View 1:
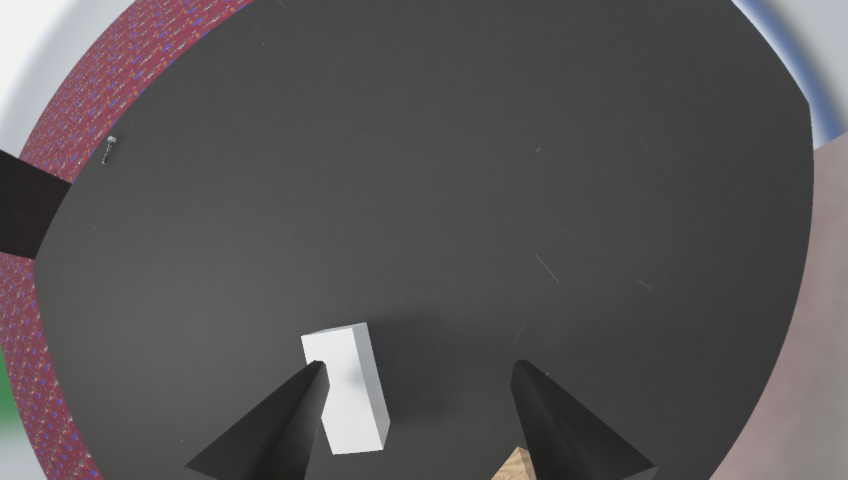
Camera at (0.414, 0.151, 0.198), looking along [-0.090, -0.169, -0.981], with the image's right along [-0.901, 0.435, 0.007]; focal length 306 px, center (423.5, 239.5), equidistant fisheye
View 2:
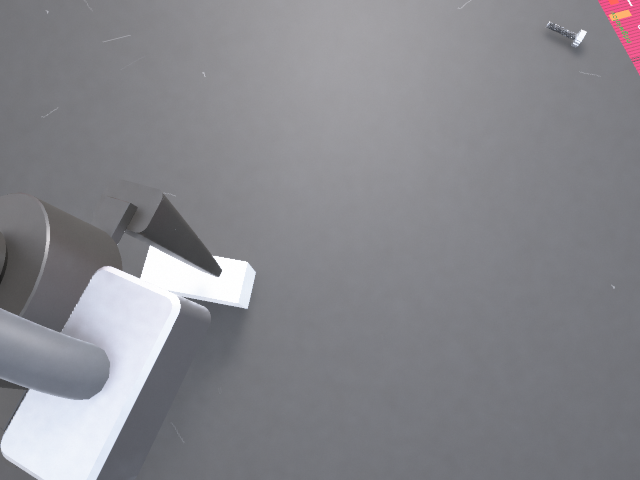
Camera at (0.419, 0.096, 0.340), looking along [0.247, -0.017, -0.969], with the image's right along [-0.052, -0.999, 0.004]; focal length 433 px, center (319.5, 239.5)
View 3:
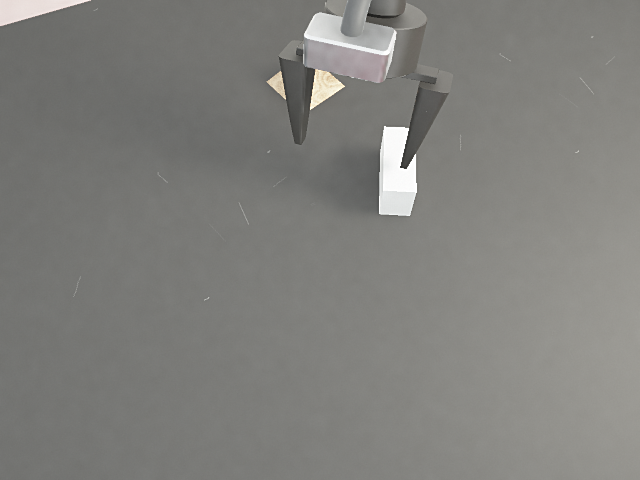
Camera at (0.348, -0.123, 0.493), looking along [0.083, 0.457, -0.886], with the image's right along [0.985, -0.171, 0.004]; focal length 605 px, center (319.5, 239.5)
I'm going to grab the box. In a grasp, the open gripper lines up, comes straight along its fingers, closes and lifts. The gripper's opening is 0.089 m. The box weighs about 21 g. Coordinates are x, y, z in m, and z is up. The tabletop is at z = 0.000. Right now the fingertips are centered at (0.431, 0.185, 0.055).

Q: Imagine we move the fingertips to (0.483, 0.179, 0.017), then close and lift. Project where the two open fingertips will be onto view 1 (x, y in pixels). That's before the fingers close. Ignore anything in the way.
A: (274, 378) and (412, 389)

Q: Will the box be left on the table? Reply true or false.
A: false
